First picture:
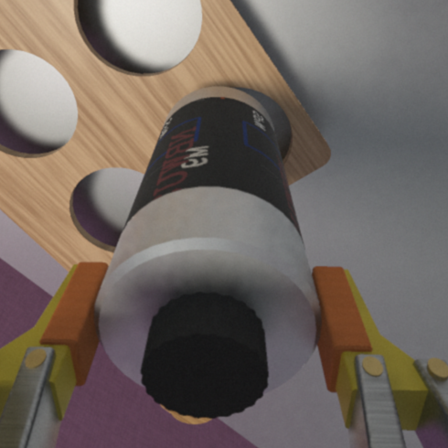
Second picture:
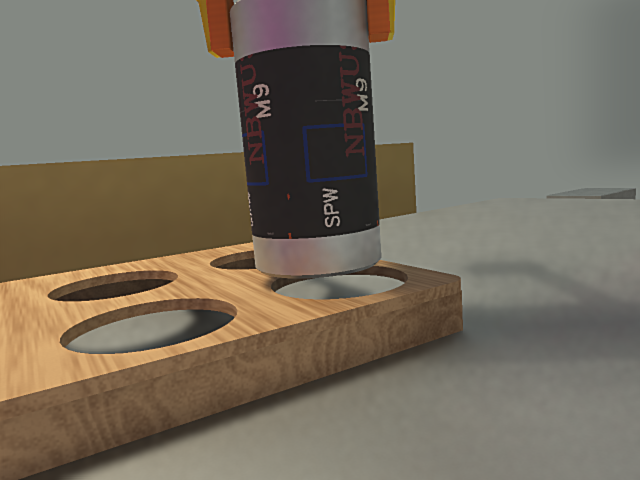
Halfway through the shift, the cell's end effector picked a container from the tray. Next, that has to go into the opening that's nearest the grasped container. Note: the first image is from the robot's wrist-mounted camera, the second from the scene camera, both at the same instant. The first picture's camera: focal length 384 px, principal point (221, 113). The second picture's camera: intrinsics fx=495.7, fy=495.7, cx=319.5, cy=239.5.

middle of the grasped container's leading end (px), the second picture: (318, 263)
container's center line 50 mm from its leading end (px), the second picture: (310, 165)

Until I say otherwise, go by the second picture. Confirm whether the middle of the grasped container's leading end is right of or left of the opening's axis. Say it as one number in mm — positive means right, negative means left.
-9.6
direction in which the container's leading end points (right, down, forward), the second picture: [0.08, 0.98, 0.16]
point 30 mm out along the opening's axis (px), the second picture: (334, 220)
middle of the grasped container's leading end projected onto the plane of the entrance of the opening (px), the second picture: (319, 278)
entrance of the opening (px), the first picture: (235, 141)
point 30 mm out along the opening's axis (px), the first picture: (236, 166)
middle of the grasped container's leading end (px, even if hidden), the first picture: (218, 138)
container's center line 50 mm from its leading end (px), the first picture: (215, 186)
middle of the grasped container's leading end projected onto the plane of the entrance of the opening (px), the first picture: (218, 132)
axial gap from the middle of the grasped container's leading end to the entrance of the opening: 7.7 mm
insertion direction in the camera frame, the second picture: [0.08, 0.99, 0.15]
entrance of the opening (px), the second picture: (338, 280)

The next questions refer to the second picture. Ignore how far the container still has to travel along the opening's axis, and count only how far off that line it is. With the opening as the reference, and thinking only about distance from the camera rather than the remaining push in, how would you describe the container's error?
Further from the camera than the target

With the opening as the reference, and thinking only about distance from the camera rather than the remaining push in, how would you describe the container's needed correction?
Closer to the camera
